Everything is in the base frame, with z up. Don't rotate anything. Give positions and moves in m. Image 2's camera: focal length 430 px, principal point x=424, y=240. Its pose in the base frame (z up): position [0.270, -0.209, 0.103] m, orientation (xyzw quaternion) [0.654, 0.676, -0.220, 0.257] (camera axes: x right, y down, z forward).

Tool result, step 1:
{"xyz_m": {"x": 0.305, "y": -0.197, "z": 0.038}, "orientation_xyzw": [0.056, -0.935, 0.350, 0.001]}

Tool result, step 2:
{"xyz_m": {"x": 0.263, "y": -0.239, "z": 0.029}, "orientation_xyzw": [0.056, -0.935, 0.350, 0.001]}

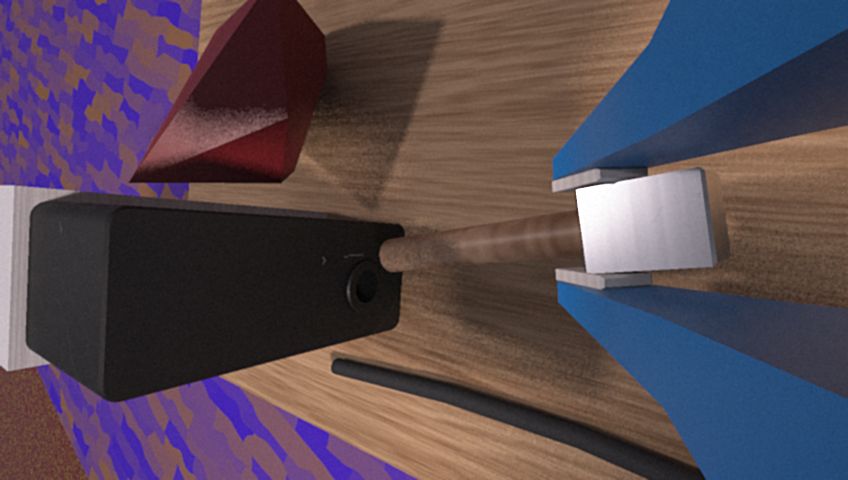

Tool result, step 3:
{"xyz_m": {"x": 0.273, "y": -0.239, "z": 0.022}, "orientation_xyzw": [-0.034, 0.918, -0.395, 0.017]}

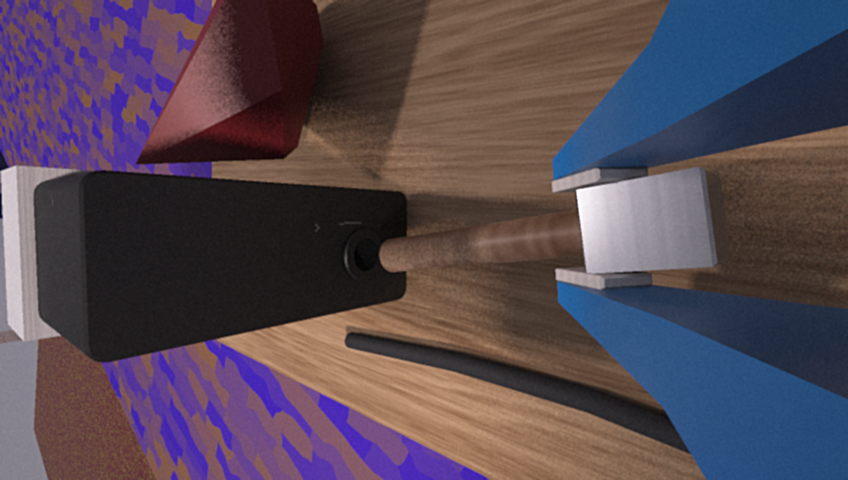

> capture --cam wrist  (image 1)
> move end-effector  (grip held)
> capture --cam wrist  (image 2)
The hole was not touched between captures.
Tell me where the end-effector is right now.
{"x": 0.273, "y": -0.239, "z": 0.022}
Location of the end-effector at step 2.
{"x": 0.263, "y": -0.239, "z": 0.029}
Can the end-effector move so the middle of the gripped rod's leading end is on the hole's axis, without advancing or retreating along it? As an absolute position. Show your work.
Now at {"x": 0.273, "y": -0.239, "z": 0.022}
Move by {"x": 0.001, "y": 0.000, "z": -0.001}
x: 0.273 + 0.001 = 0.274
y: -0.239 + 0.000 = -0.239
z: 0.022 - 0.001 = 0.021
So: {"x": 0.274, "y": -0.239, "z": 0.021}
